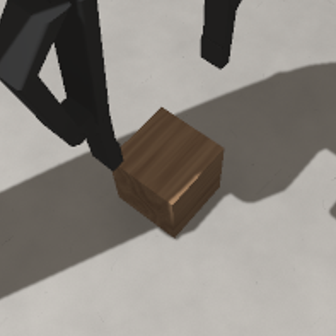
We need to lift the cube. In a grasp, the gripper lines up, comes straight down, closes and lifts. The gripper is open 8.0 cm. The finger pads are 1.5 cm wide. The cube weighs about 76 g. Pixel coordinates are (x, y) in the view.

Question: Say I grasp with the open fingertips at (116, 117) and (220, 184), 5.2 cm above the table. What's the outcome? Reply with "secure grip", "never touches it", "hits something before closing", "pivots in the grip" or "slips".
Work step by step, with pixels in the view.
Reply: Way in: clear.
Between the pads: nothing. They close 0.2 cm short of it.
Answer: never touches it
